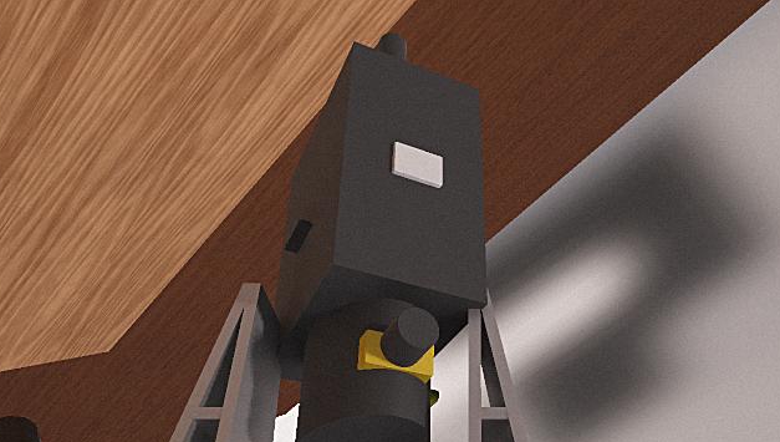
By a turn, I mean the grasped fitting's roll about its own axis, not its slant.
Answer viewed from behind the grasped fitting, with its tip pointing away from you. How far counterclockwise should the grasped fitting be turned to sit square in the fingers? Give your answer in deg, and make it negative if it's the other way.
+27

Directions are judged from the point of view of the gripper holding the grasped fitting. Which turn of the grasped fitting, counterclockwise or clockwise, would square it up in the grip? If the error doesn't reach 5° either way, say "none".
Counterclockwise

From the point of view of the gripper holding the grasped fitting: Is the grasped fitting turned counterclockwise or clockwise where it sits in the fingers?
Clockwise
